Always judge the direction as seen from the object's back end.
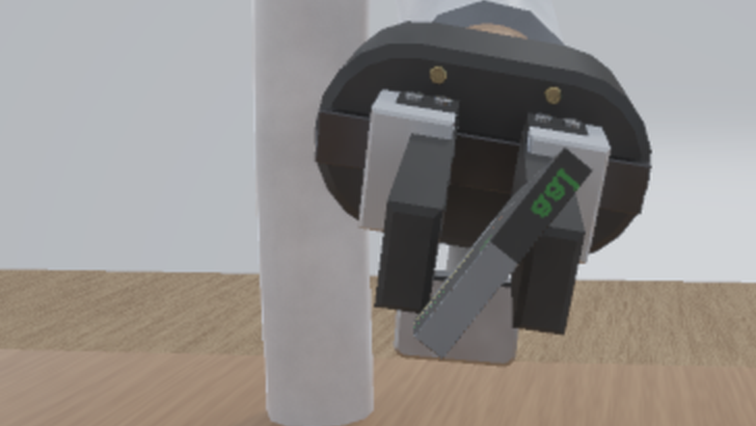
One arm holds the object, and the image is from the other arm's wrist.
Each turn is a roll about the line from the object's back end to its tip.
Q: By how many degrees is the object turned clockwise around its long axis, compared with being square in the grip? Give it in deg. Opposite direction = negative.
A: -30
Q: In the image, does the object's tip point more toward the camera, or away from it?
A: Toward
